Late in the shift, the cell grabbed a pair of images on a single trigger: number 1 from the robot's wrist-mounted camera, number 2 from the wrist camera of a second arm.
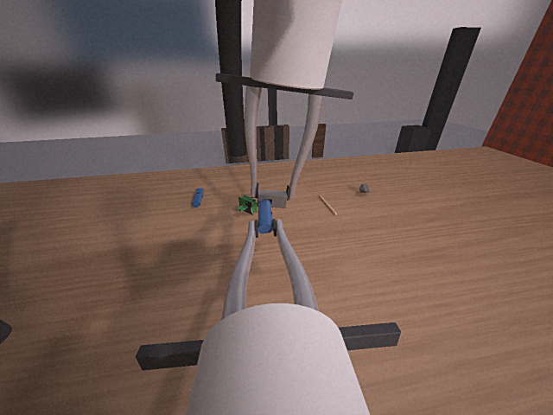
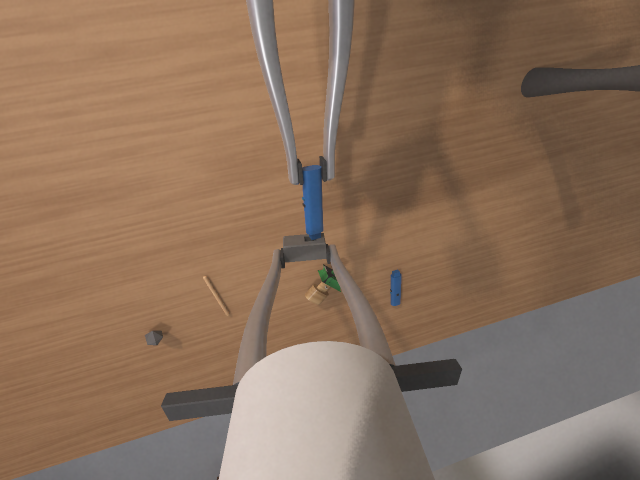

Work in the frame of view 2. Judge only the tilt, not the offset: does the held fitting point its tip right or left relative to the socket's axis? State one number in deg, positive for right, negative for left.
-0.1

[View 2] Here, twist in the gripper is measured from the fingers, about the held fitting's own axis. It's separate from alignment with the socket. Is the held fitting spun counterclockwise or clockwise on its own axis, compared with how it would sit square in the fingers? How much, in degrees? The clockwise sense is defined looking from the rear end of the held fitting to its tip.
Can't tell exactly from this view: somewhere between 5.0° clockwise and 30.0° counterclockwise. A closer look or another angle would help.

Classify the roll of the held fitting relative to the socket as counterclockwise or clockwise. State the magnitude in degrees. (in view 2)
Unclear from this view: probably between 9.0° clockwise and 27.0° counterclockwise. I'd look again from closer, or from another side.

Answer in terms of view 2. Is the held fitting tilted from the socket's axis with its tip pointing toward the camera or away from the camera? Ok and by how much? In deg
Toward, 1.0°

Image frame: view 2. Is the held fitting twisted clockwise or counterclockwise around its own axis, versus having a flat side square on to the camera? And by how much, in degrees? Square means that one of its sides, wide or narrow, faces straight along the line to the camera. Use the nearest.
Unclear from this view: probably between 13.0° counterclockwise and 53.0° counterclockwise. A closer look or another angle would help.
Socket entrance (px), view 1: (267, 201)
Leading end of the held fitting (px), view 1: (264, 202)
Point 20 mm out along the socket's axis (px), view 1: (268, 209)
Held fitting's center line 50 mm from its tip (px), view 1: (265, 224)
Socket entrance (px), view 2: (310, 238)
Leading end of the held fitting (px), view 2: (315, 237)
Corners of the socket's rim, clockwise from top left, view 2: (304, 236), (315, 235), (316, 240), (304, 241)
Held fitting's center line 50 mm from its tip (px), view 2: (311, 178)
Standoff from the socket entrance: 0.2 mm
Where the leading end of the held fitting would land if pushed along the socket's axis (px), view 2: (315, 237)
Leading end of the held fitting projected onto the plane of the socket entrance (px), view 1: (264, 201)
